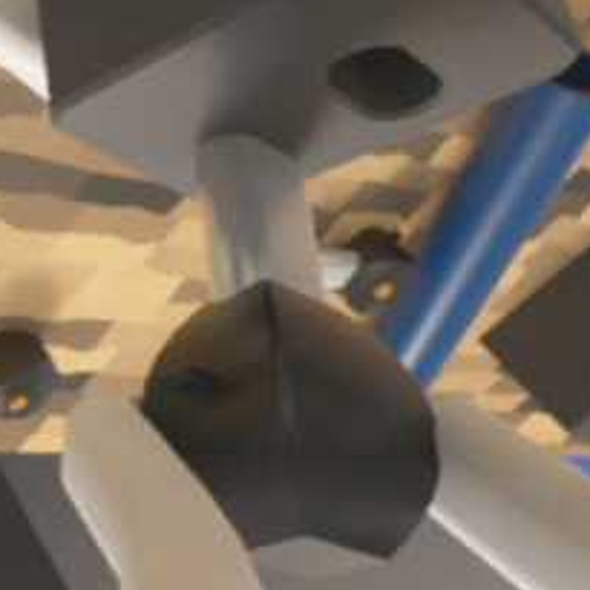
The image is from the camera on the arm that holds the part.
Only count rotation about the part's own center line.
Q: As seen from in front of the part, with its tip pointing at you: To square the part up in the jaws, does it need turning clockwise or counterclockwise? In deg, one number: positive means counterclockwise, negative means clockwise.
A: -32

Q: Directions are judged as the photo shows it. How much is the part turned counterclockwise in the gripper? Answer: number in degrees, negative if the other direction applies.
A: -32

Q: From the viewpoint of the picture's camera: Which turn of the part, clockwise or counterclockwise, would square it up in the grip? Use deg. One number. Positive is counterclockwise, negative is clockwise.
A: 32
